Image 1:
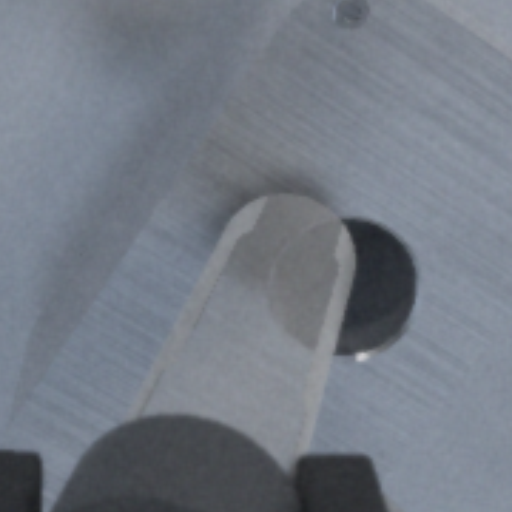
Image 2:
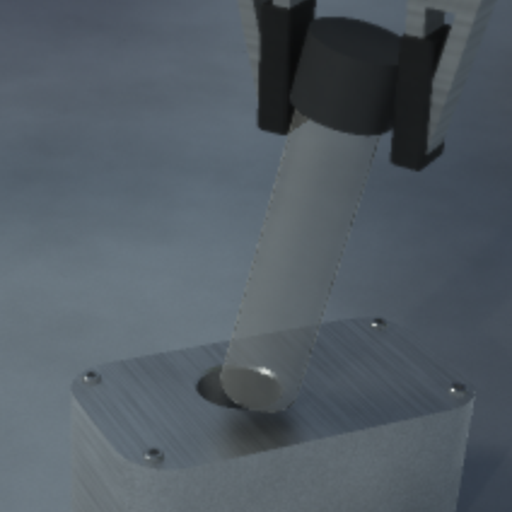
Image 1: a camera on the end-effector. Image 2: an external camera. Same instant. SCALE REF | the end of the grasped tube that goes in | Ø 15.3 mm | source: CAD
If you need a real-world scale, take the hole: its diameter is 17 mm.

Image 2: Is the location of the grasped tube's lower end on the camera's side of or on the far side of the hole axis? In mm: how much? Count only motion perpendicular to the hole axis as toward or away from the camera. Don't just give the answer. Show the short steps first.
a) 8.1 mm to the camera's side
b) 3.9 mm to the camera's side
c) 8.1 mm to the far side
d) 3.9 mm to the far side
Image 2: tip at (257, 391), hole at (239, 386)
Image 1: tip at (288, 256), hole at (345, 290)
Let g be the gap along the axis, d the offset away from image 2's camera, and s the offset to the right in image 2
s ≈ 3.6 mm
In image 2 it looks -0.8 mm out along the axis: 0.87 g + 0.49 d = -0.8
In image 1 it looks -5.5 mm out along the axis: 0.36 g + 0.92 d + 0.17 s = -5.5
Solving: g = 3.6 mm, d = -8.1 mm
Answer: a
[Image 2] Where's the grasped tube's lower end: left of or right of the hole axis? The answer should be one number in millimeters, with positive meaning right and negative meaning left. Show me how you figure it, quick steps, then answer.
Tip at (257, 391), hole at (239, 386)
Gap along the axis ≈ 3.8 mm
Pushed straight in, it lands at (256, 407)
Its miss has a component of 18.2 px right
Scale that way ≈ 5.05 px/mm
Offset = 18.2 / 5.05 = 3.6 mm
Answer: 3.6
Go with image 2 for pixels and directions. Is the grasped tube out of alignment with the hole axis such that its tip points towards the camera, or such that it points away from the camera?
Away
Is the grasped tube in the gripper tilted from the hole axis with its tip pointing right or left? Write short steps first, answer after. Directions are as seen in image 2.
Tip at (257, 391)
50 mm back along its center line: (326, 161)
If it were straight, that would be at (275, 144)
The difference has a component of 51.8 px right
At about 5.72 px/mm, that's 51.8 / 5.72 = 9.1 mm
Its rear end leans asin(9.1 / 50) = 10° that way, so its tip points left
Answer: Left
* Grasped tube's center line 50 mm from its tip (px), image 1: (207, 462)
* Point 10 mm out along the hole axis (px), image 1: (354, 322)
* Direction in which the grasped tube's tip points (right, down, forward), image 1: [0.15, -0.37, 0.92]
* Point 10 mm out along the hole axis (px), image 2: (242, 341)
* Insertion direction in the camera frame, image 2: [-0.06, 0.85, 0.52]
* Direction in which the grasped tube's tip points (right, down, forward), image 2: [-0.24, 0.78, 0.58]
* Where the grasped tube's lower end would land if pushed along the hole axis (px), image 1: (285, 245)
